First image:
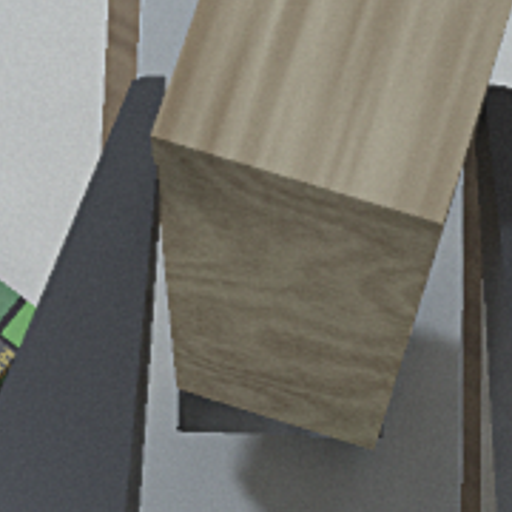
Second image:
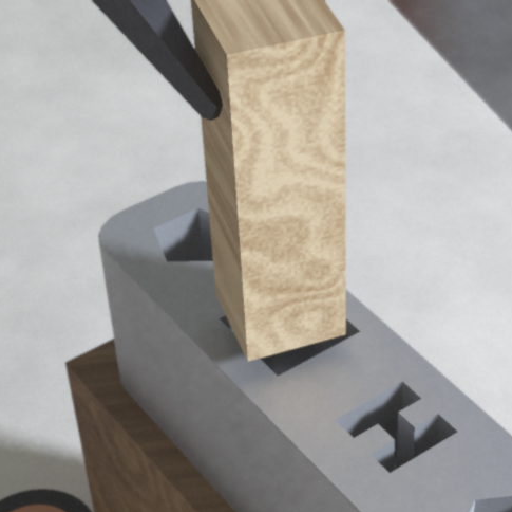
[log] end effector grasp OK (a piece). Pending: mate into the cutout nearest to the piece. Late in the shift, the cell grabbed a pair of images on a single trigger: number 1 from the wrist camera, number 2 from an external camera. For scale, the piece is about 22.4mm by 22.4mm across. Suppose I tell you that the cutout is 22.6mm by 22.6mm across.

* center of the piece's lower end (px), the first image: [305, 324]
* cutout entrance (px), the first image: [282, 336]
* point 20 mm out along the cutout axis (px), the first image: [286, 284]
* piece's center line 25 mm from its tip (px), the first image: [314, 254]
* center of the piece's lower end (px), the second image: [280, 314]
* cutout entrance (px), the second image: [289, 325]
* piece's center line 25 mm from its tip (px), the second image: [276, 227]
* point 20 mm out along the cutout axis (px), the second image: [286, 257]
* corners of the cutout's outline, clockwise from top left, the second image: [219, 318], [300, 277], [360, 331], [277, 376]
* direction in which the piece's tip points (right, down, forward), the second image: [-0.02, 0.73, 0.69]
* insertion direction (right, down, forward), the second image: [-0.02, 0.73, 0.69]
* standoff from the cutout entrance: 0.5 cm
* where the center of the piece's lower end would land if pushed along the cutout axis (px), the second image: [280, 330]
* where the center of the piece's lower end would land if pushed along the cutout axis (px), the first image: [304, 336]
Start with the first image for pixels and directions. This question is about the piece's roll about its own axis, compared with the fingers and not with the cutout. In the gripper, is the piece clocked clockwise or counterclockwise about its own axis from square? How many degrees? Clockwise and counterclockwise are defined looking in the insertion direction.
16 deg clockwise
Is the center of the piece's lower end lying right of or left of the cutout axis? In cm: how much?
0.2 cm right
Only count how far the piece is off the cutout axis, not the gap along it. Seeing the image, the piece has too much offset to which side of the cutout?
The right
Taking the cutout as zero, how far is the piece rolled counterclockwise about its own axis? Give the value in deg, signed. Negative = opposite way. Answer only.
-16
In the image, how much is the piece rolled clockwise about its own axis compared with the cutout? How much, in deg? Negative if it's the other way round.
16
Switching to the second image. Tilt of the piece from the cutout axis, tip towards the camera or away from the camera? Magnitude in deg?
0 deg
